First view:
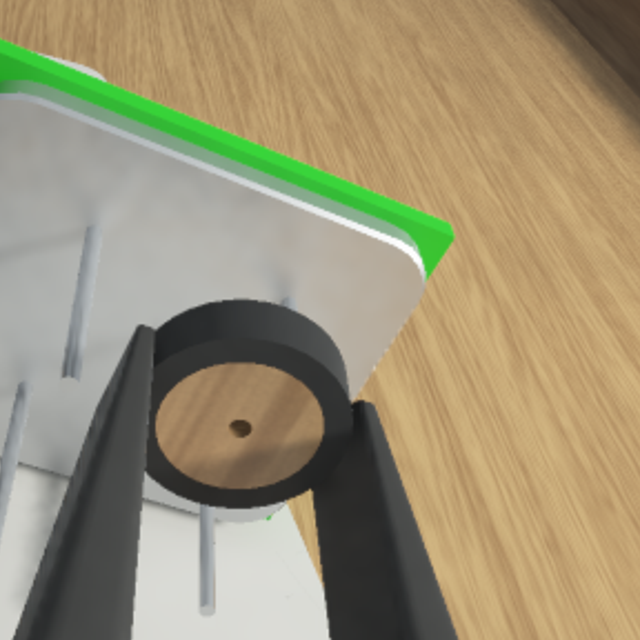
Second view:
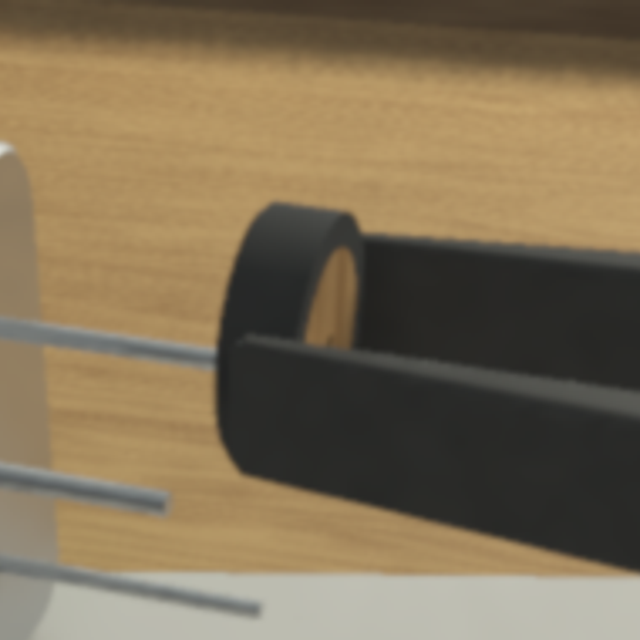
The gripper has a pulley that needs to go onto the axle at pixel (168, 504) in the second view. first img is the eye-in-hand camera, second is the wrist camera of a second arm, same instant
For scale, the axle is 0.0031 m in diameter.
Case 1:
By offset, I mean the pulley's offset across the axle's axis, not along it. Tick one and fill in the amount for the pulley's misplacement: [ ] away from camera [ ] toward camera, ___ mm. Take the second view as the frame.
Away from camera, 13.7 mm

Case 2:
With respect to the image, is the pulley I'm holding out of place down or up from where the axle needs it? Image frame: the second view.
up

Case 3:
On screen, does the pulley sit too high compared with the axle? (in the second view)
Yes
